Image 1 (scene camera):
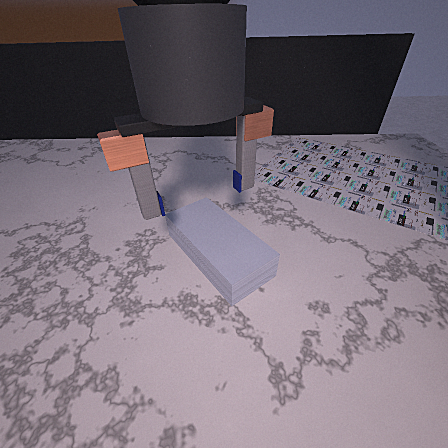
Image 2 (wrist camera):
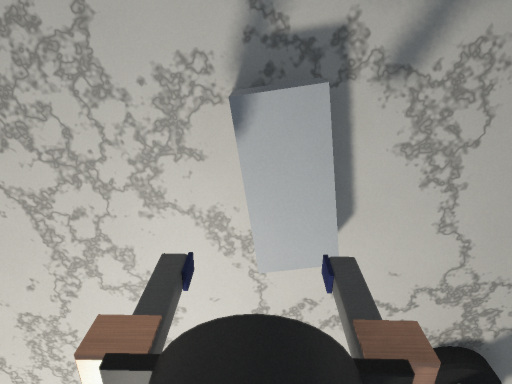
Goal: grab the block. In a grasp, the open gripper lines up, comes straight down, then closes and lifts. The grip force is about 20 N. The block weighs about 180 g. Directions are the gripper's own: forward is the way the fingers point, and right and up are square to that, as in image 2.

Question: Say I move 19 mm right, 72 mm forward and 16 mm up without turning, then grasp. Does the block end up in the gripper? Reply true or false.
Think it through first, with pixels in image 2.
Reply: Open fingertips: [241, 178] and [335, 179]
Their height above the table: 12 mm
Way in: clear.
The fingers overlap it by 19 mm from their tips.
Width at the pads: 56 mm
Once gripped, the pads press on it about 10° from head-on.
Weight: about 180 g
Center of mass: [287, 180], 1 mm horizontally from the middle of where it's gripped
The pads can hold that.
Answer: true
